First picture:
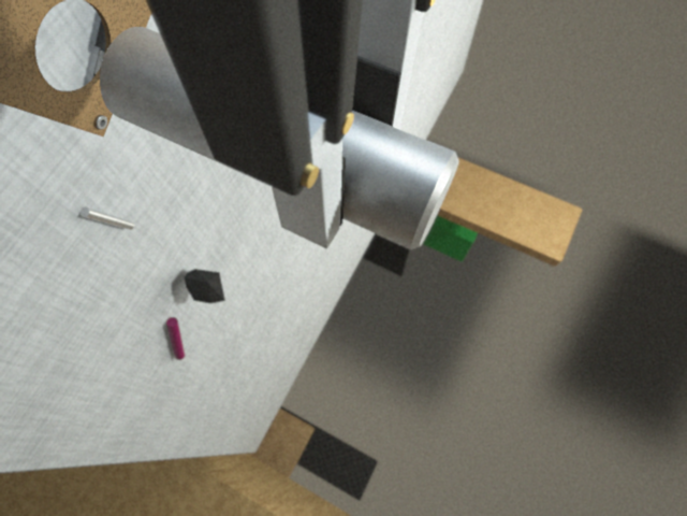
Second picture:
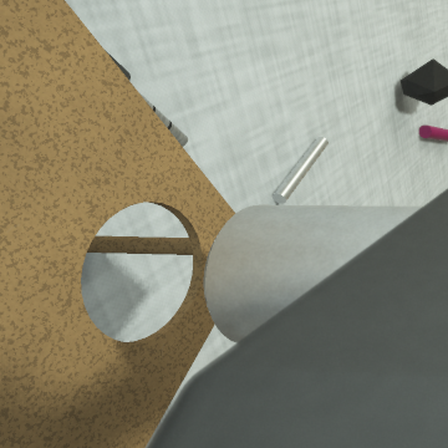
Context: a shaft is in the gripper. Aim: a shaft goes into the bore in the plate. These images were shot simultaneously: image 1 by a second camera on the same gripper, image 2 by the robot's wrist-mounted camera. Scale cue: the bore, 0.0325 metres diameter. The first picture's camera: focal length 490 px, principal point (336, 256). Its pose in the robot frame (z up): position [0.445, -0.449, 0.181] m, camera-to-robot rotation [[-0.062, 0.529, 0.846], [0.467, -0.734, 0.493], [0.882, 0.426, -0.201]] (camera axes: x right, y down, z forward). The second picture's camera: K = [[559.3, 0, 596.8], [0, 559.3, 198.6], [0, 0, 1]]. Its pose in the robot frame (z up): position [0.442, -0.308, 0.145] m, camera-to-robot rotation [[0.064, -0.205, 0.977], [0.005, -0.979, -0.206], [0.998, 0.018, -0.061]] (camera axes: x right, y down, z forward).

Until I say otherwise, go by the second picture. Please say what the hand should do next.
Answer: It's lined up and straight, so slide it straight in.

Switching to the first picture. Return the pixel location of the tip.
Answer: (130, 72)

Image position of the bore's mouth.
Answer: (76, 48)

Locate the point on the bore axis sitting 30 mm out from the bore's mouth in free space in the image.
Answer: (143, 78)

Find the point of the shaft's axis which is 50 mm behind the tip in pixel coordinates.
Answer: (253, 125)

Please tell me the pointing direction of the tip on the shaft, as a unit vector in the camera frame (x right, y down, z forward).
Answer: [-0.89, -0.42, 0.20]

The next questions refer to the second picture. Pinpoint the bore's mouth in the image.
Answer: (149, 271)

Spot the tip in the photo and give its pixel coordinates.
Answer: (249, 273)

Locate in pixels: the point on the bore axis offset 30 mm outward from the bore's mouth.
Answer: (272, 274)

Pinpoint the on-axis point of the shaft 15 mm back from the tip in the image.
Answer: (311, 274)

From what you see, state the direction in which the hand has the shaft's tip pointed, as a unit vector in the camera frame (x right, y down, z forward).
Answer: [-1.00, -0.01, 0.06]

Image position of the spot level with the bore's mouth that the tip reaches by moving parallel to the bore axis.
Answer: (150, 270)

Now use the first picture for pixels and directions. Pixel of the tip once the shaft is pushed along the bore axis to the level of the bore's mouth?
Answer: (76, 49)

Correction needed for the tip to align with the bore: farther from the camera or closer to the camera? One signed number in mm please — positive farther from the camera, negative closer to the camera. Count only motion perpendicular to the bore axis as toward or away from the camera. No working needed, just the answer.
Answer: 0
